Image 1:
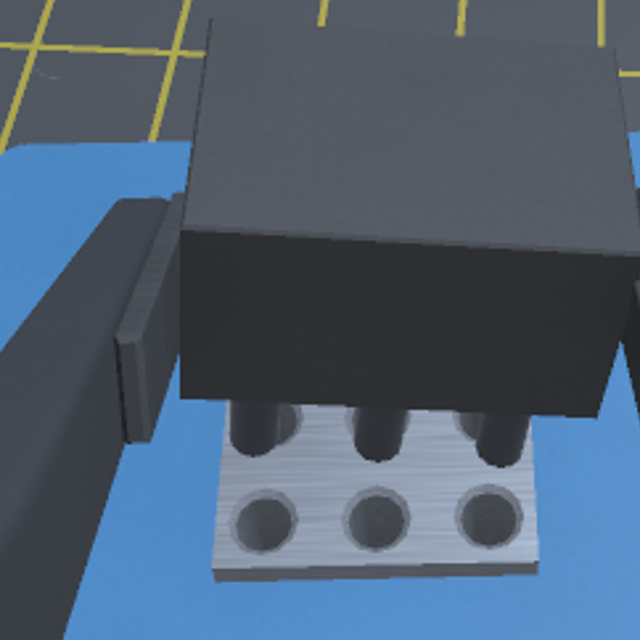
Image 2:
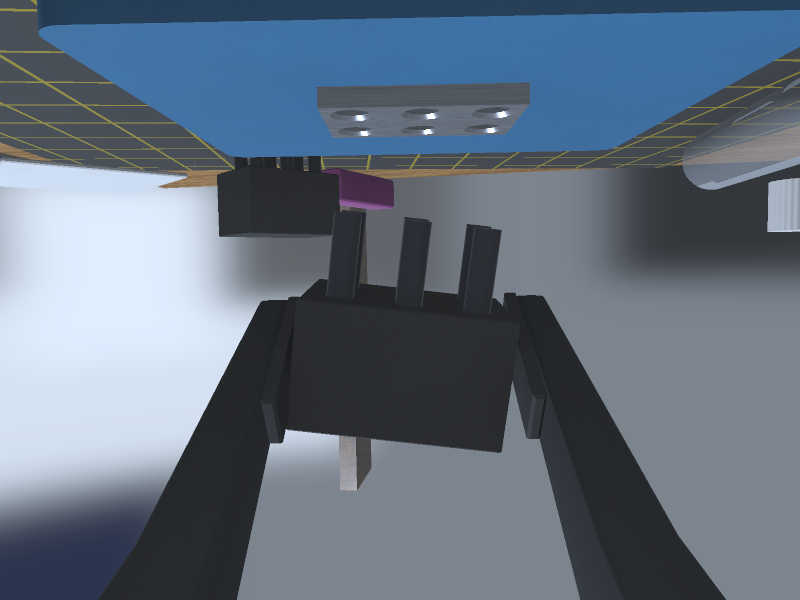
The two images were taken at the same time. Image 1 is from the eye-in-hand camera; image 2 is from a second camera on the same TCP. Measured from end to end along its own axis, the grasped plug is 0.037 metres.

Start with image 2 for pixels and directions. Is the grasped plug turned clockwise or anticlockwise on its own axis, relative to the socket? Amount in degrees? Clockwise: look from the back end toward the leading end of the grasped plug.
0 deg

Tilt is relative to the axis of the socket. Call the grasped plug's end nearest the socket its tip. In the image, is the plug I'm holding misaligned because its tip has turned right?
Yes

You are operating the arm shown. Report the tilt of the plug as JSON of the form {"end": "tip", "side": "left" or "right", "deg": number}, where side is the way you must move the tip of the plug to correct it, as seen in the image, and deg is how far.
{"end": "tip", "side": "left", "deg": 8}

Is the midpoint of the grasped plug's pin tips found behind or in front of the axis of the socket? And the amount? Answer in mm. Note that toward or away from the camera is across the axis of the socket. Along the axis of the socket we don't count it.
In front, 0.4 mm

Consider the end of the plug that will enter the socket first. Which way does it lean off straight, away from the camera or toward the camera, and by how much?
Toward the camera, 6°

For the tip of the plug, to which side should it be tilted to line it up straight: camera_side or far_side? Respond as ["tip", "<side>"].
["tip", "far_side"]
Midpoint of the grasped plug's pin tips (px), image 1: (378, 390)
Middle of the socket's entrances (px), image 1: (376, 466)
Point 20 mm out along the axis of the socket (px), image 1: (367, 373)
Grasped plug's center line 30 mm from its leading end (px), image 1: (407, 187)
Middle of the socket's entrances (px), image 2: (421, 122)
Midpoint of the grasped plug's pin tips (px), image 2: (417, 219)
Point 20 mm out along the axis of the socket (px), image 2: (423, 234)
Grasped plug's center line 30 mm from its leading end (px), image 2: (399, 378)
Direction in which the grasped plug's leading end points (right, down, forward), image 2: [0.11, -0.98, -0.17]
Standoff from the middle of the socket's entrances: 17.2 mm
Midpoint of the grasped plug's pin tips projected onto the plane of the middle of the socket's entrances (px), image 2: (415, 122)
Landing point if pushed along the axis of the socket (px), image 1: (385, 469)

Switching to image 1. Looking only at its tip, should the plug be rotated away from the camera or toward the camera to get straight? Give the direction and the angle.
Away from the camera, 5°
